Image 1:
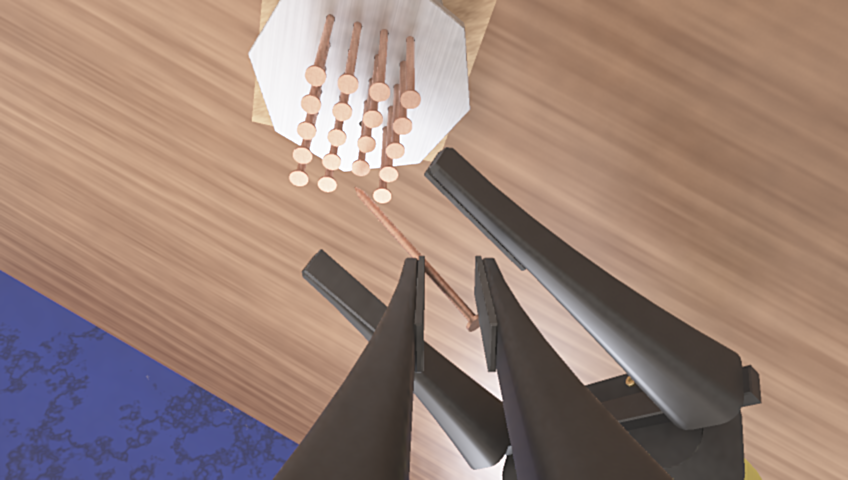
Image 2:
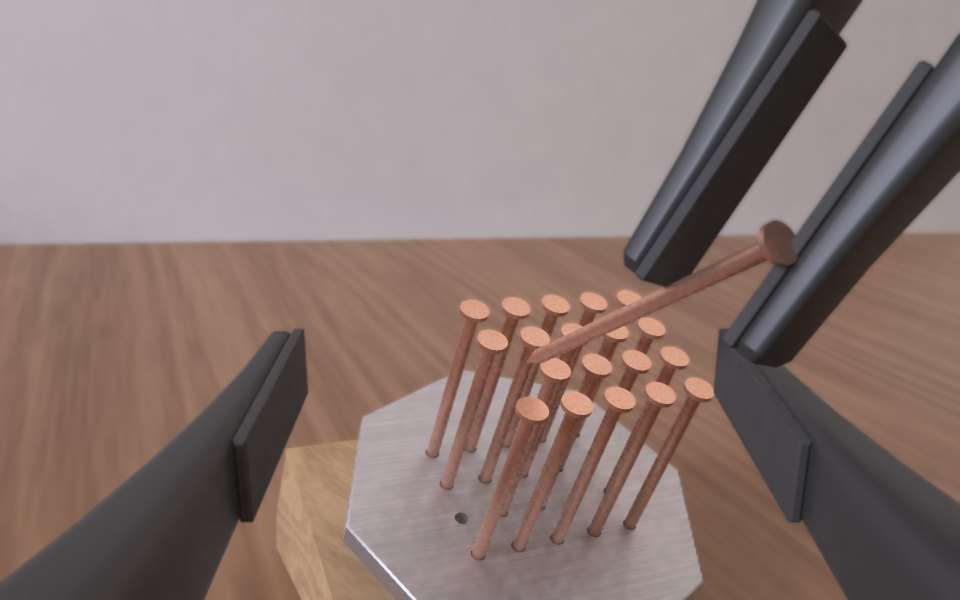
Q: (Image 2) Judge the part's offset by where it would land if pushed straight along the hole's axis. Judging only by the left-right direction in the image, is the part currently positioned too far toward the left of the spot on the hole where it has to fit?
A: No
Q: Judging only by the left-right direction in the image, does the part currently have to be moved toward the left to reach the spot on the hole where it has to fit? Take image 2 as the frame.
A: Yes
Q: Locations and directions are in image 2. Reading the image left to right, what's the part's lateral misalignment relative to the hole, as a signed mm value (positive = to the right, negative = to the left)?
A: +2 mm
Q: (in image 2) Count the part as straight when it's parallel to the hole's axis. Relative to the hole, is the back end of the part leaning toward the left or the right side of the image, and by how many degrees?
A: Toward the right side, 22.9 degrees
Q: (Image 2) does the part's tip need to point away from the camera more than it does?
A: no
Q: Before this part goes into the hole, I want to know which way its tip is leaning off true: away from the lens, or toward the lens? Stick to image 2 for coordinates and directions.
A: Away from the lens
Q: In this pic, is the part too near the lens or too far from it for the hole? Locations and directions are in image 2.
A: Too far
